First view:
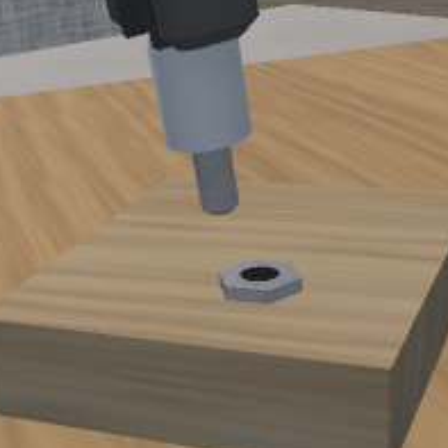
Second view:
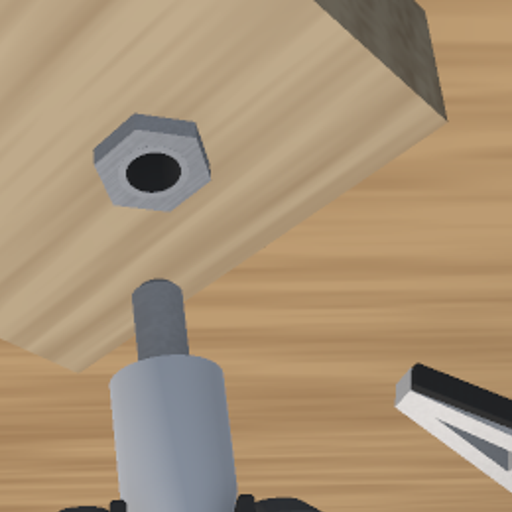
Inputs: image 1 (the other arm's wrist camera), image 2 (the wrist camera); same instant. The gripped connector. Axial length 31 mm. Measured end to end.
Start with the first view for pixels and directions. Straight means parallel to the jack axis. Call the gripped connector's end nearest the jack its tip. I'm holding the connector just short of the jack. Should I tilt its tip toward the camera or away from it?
Toward the camera.
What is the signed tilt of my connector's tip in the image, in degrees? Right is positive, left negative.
6°
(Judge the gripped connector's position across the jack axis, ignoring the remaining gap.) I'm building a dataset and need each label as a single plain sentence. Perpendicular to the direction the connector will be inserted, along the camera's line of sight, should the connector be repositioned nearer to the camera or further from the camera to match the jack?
It should be repositioned further from the camera.
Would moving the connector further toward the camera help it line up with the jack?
No
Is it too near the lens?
Yes
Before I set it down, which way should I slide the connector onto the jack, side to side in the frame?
Right
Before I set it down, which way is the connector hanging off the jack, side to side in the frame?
Left
